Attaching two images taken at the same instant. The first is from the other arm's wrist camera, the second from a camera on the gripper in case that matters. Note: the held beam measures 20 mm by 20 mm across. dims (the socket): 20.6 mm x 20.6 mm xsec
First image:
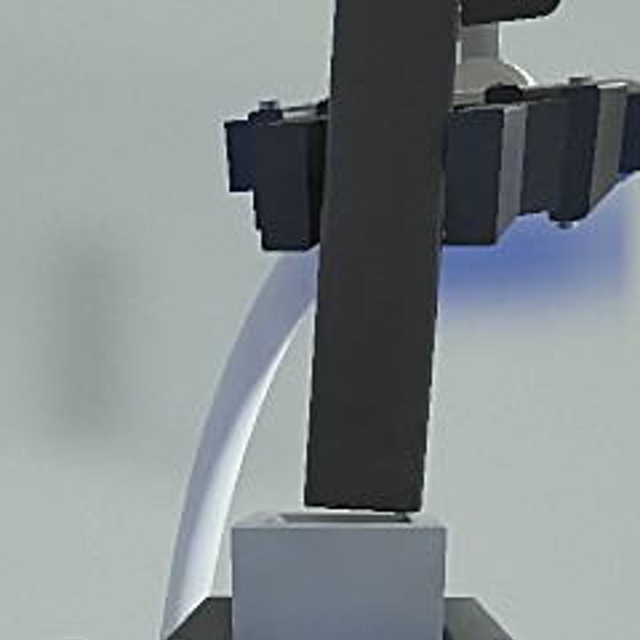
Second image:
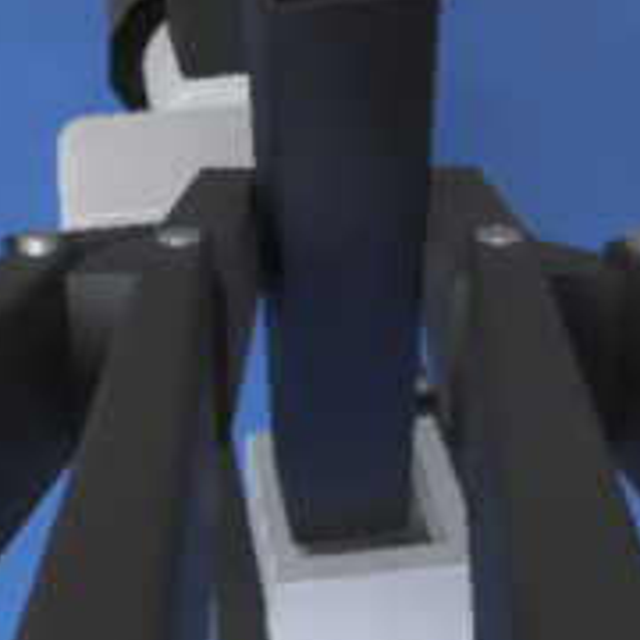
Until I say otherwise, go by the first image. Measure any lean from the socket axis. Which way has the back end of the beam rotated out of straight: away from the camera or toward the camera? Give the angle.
Away from the camera, 6°
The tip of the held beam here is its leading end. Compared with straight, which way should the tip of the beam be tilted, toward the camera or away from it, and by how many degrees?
Away from the camera, 6°
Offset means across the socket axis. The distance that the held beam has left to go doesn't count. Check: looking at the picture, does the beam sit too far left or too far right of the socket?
Too far right
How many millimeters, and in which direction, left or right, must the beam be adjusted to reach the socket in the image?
4 mm, left
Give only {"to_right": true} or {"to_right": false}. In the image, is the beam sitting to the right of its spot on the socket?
{"to_right": true}
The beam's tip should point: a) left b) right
b
